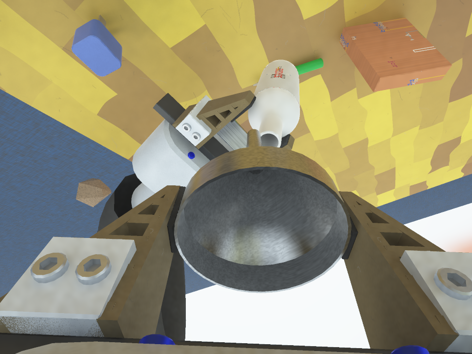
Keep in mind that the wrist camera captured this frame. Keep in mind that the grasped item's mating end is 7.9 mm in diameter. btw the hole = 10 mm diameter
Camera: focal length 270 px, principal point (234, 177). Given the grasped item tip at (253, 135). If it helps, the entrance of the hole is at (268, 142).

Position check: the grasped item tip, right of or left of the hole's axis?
left
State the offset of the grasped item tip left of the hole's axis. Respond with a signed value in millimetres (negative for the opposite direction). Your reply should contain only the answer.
7.9
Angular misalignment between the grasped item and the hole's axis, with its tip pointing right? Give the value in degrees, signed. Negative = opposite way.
-8.5
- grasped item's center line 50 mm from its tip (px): (258, 199)
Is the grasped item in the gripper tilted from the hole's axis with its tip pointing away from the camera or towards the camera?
away
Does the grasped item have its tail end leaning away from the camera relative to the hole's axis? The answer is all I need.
no
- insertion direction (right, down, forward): [0.18, -0.57, 0.80]
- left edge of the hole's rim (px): (258, 140)
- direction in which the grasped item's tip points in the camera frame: [0.03, -0.55, 0.83]
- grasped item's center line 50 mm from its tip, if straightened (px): (234, 202)
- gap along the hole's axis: 5.8 mm
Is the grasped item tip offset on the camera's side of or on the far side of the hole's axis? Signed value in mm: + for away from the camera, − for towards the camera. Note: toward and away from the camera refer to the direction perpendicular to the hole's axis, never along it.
-5.3
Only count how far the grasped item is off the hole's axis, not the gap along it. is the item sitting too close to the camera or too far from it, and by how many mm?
too close to the camera, 5.3 mm
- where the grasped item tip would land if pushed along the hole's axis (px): (255, 129)
